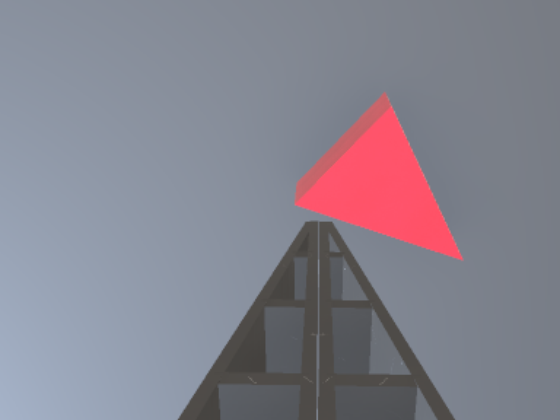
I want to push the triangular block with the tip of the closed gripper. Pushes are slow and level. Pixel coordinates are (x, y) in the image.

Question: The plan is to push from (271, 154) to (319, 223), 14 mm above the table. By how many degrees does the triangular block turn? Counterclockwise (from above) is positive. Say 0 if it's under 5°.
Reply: 30
